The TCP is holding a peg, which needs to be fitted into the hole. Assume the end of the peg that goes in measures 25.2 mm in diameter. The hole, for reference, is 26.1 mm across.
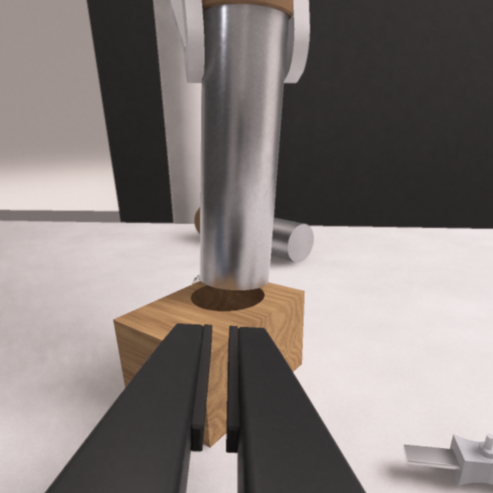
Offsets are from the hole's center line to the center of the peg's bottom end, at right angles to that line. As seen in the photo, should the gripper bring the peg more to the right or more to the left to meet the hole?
It should bring it more to the left.
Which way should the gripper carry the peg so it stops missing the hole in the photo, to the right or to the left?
It should carry it to the left.
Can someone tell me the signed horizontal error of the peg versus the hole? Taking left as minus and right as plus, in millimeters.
+2.7 mm
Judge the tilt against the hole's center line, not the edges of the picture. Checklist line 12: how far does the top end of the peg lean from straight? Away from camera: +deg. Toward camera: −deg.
2°
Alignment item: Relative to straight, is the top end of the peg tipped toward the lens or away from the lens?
The top end is tipped 2° away from the lens.
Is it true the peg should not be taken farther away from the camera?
Yes
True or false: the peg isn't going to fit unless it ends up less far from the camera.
True
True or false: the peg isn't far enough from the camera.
False
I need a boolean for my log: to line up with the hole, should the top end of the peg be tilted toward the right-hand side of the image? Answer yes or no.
no
